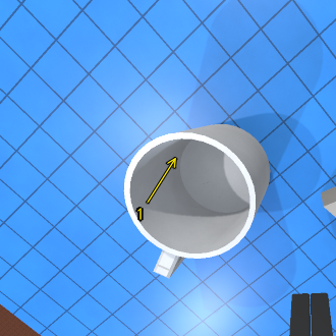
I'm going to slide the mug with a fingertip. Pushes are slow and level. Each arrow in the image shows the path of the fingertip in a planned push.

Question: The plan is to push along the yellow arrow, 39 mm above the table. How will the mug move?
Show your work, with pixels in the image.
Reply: The push goes from [147, 202] to [175, 158].
In the image, it goes mostly up.
The center of mass is at [209, 187].
The push's line passes left of the center of mass.
Pushing up, left of the center of mass, turns it clockwise.
Answer: It slides, and turns clockwise by about 35° (seen from above).
